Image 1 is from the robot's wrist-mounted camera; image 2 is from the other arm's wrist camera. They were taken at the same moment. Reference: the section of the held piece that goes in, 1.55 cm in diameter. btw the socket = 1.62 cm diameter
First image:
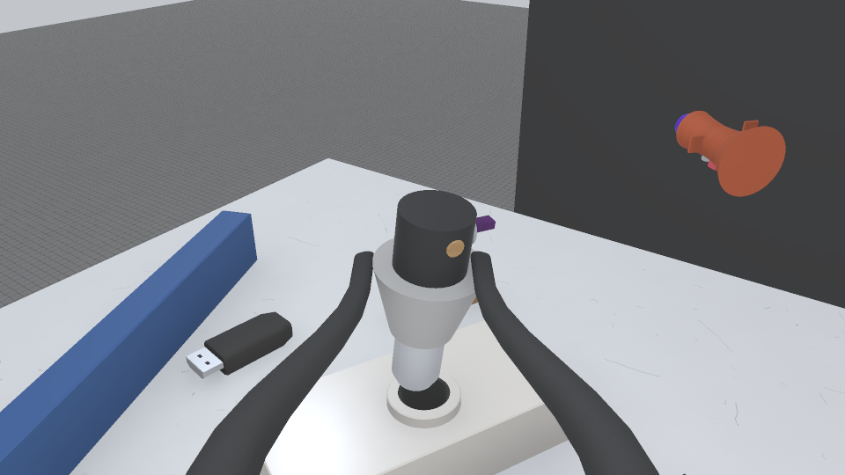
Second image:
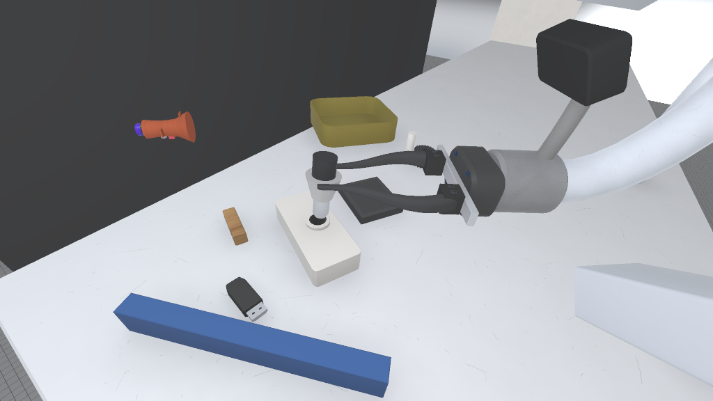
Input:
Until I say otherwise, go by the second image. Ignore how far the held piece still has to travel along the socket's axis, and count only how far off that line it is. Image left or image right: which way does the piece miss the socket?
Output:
Image right

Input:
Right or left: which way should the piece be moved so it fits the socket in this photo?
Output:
left

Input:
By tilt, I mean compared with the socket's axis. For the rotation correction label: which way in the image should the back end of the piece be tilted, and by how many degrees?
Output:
Left, 5°

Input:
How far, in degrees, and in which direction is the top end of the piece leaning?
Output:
5° to the right

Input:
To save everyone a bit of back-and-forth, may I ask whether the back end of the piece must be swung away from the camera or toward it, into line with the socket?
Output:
Toward

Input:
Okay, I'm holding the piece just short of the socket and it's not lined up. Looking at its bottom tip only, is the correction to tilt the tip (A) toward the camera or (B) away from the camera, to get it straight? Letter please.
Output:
B

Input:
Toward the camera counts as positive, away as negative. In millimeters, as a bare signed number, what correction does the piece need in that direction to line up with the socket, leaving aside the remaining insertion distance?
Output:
-3.3

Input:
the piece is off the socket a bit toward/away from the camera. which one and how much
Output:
toward, 3.3 mm

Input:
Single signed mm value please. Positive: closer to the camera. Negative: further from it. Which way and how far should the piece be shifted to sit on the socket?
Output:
-3.3
